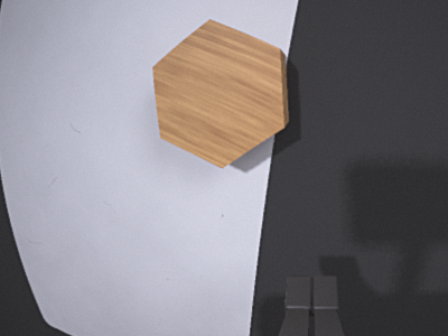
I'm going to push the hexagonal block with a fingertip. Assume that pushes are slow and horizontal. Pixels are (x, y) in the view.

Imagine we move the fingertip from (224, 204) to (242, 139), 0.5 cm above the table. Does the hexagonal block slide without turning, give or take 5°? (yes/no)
no
